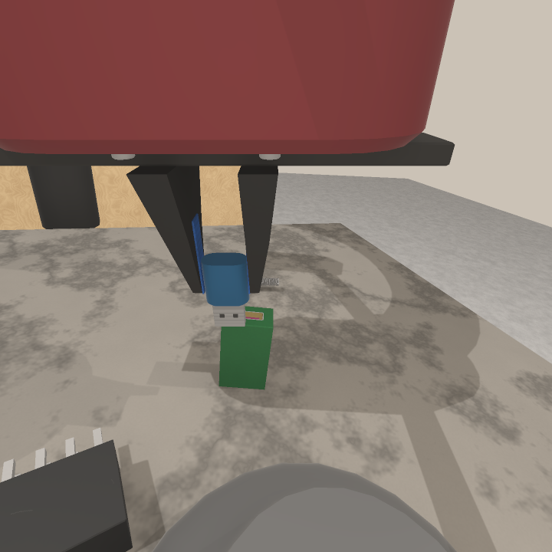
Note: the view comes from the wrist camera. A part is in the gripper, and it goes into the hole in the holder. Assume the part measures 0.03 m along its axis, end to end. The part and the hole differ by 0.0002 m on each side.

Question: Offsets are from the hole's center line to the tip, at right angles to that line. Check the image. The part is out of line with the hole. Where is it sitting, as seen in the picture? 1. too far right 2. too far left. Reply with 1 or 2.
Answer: 2

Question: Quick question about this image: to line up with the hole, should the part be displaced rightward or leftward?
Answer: It should be displaced rightward.

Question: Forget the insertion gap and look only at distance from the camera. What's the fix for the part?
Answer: Move it away from the camera.

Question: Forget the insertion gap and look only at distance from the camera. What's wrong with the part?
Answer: Too close to the camera.

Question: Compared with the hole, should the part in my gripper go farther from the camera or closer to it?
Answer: It should go farther from the camera.

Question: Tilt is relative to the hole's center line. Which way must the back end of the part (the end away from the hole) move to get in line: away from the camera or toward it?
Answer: Away from the camera

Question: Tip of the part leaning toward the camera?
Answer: No

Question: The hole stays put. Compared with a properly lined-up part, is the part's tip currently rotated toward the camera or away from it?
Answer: The tip is rotated 3° away from the camera.

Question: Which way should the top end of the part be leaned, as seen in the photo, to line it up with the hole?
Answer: Right

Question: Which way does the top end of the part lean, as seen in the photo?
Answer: Left
